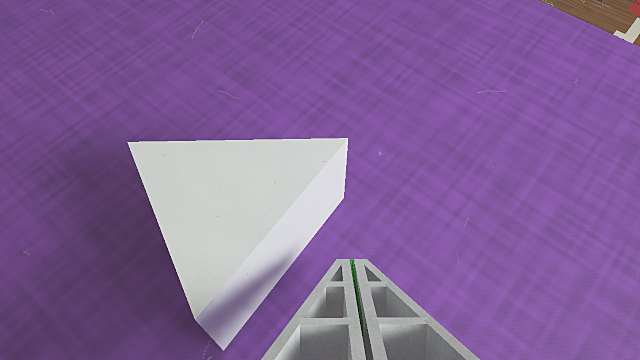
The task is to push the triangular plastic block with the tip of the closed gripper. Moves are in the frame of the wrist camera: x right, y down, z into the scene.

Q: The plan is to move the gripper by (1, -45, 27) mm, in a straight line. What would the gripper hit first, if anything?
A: The triangular plastic block

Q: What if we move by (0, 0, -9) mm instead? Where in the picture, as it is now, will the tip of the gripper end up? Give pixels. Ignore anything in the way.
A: (353, 274)
